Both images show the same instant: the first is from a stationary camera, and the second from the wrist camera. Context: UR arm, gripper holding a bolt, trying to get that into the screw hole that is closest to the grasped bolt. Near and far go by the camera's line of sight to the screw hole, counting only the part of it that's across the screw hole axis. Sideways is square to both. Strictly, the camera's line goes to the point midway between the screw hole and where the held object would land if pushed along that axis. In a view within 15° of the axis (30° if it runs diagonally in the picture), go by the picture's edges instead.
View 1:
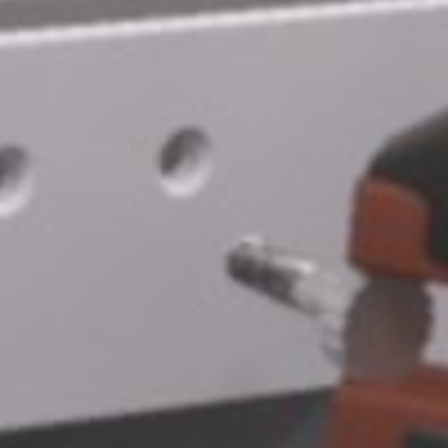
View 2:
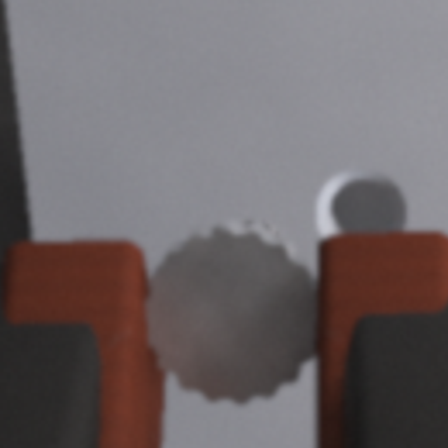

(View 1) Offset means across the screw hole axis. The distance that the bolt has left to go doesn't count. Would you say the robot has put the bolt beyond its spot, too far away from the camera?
Yes

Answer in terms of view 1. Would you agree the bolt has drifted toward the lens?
No

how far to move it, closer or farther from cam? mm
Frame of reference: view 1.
closer, 3 mm

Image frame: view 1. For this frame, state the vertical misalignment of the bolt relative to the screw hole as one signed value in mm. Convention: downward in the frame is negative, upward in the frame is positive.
-5 mm

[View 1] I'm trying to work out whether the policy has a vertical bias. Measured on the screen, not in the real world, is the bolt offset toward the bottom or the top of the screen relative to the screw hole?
Bottom

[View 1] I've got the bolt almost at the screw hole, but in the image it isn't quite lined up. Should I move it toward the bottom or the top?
top
